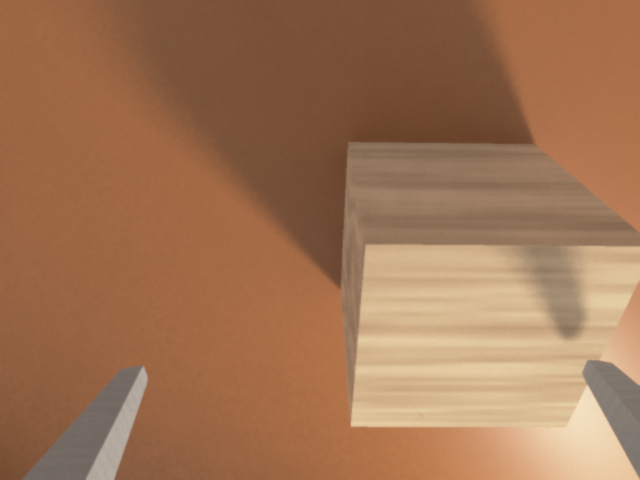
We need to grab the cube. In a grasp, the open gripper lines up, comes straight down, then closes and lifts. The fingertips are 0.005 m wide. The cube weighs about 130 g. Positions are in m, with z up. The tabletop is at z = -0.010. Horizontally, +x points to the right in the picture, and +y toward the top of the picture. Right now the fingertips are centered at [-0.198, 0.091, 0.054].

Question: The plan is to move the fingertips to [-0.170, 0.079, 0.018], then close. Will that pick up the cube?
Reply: Yes
